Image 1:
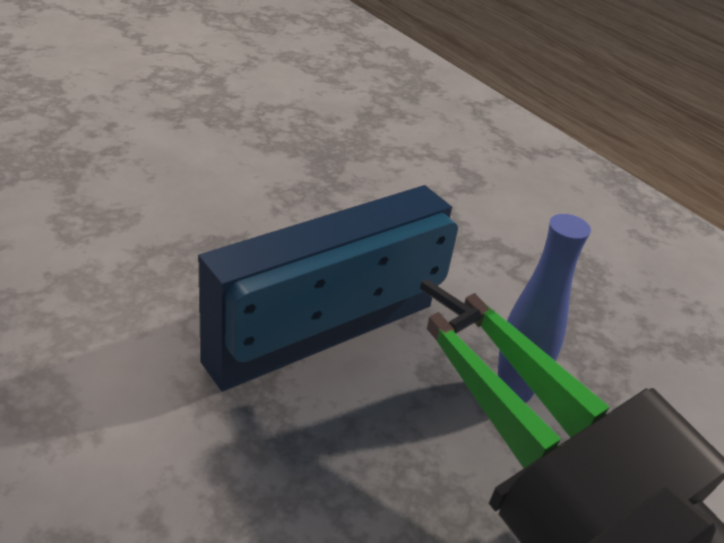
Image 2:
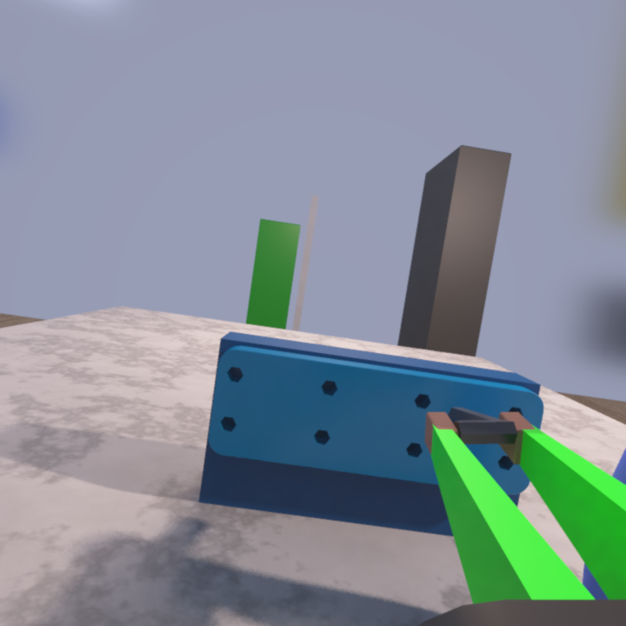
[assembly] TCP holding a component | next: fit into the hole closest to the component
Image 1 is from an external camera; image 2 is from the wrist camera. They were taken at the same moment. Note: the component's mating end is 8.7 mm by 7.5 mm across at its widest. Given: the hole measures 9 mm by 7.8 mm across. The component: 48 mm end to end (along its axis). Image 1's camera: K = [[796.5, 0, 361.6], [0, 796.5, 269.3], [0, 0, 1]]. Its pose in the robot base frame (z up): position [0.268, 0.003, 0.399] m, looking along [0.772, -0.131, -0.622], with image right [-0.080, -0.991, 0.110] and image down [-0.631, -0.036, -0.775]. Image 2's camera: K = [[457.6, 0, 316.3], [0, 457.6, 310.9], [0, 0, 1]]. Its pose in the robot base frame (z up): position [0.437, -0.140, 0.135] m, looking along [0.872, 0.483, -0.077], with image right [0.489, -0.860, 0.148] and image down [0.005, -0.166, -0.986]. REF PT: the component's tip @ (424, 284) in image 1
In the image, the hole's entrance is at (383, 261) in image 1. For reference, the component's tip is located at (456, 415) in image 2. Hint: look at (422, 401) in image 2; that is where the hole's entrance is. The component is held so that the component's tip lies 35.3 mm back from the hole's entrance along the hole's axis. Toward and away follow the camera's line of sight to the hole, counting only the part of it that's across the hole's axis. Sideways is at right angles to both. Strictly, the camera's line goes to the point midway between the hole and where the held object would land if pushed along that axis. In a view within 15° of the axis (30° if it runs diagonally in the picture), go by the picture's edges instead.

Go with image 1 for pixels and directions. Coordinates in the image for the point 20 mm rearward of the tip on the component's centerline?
(445, 298)

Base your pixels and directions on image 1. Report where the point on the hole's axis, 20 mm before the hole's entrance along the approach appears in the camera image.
(401, 278)

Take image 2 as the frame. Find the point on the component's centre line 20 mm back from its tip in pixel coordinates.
(473, 422)

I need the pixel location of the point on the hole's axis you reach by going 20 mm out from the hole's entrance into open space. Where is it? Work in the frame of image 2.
(433, 412)

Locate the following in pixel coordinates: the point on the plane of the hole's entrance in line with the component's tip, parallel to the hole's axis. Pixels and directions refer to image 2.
(434, 395)

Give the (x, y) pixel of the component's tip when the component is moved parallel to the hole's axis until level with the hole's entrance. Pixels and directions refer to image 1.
(391, 254)

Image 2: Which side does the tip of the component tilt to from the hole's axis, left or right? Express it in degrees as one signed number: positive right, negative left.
-1

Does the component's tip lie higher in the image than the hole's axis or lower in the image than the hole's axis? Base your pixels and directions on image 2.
higher

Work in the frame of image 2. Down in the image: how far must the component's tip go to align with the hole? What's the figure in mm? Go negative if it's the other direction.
3.4

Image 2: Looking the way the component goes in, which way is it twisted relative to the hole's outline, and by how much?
Counterclockwise, 9°

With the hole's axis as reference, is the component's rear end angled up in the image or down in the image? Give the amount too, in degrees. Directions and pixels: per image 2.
up, 10 degrees

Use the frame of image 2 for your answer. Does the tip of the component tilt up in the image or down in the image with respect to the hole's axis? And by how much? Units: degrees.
down, 10 degrees
